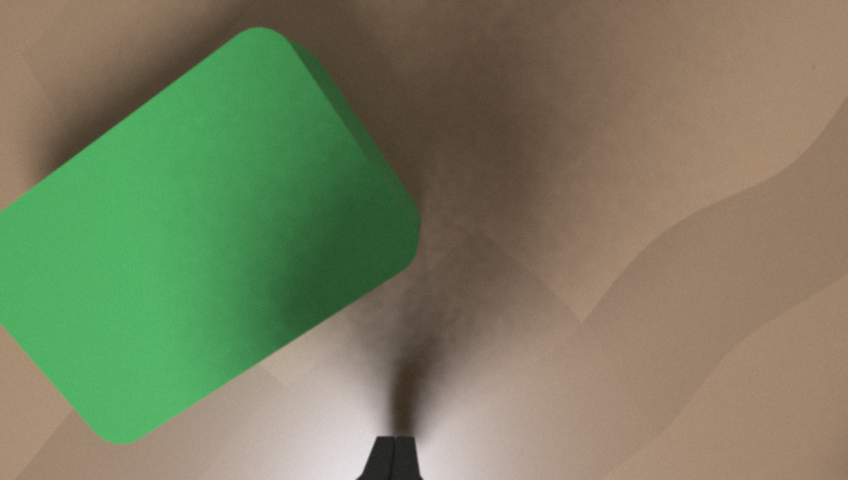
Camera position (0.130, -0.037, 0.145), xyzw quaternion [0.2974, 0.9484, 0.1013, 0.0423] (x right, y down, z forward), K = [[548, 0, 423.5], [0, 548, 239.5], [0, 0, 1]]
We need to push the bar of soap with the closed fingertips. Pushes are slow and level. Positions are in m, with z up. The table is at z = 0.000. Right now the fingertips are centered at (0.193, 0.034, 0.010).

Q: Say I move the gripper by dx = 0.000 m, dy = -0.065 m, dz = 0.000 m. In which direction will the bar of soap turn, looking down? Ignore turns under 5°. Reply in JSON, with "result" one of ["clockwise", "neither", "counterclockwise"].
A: {"result": "neither"}

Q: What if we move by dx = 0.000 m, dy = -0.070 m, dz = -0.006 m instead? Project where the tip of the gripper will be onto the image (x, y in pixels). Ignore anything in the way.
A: (246, 260)
